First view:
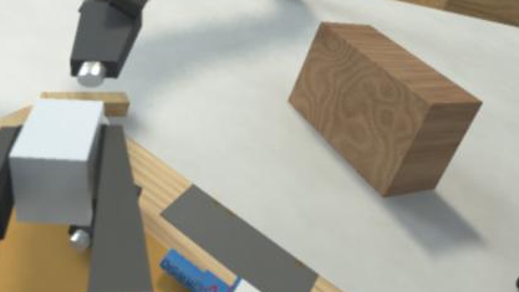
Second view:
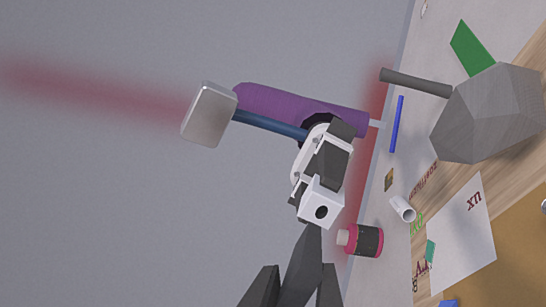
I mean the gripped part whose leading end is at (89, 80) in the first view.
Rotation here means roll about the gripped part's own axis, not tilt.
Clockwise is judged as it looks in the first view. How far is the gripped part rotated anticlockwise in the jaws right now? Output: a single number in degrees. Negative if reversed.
31
